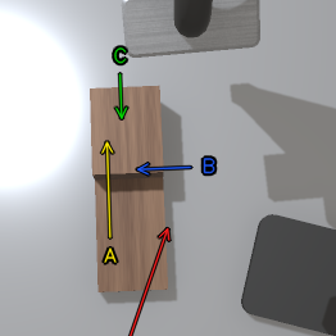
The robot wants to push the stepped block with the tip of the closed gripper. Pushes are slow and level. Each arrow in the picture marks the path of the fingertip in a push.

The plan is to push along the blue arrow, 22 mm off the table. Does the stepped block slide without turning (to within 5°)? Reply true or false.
true
